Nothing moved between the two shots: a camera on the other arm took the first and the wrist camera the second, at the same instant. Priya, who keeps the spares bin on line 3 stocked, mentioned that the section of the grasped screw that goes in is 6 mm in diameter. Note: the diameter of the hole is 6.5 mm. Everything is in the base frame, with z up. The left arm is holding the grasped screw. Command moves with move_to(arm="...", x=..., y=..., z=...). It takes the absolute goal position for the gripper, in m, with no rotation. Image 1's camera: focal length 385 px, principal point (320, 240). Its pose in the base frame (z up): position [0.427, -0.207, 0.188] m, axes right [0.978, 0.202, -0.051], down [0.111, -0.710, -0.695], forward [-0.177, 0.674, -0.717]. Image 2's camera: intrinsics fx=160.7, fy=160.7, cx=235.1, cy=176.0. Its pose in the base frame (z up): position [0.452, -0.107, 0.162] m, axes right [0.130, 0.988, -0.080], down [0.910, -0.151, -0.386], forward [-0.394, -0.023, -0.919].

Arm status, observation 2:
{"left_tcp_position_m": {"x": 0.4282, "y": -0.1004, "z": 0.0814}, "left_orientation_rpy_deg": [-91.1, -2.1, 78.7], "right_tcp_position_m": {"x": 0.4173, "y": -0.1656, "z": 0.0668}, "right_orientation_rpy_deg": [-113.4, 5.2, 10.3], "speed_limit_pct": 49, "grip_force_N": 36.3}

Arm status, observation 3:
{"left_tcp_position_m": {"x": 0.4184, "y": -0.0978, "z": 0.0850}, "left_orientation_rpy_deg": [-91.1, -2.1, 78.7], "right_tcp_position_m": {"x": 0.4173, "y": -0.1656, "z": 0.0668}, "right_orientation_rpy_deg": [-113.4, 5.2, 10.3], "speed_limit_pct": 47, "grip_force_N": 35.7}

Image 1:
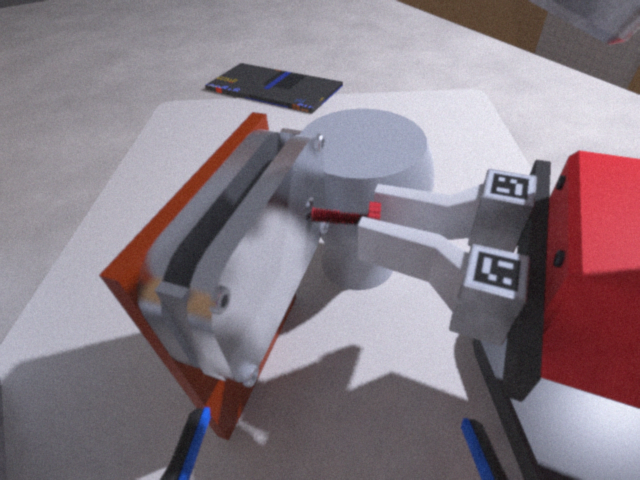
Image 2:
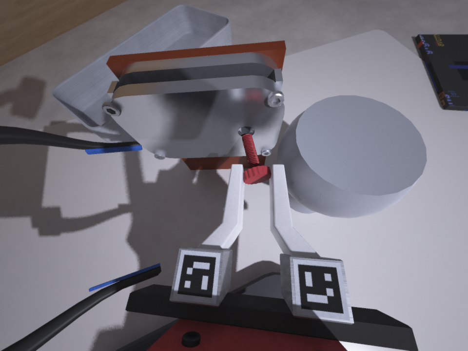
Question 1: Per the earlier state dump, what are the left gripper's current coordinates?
{"x": 0.4184, "y": -0.0978, "z": 0.0850}
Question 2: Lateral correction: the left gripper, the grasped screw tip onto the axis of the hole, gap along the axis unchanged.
move_to(arm="left", x=0.4184, y=-0.0980, z=0.0881)
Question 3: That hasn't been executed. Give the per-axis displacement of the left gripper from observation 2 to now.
{"x": -0.0098, "y": 0.0026, "z": 0.0036}
